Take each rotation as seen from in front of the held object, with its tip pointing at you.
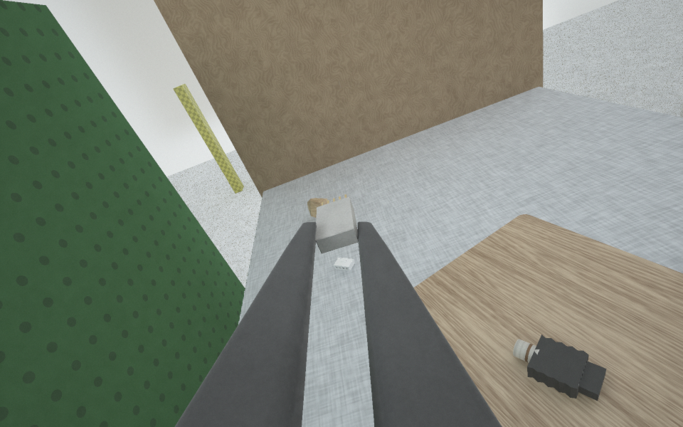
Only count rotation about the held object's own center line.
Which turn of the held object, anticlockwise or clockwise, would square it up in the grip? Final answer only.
Anticlockwise
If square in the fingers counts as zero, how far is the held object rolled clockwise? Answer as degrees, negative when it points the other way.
19
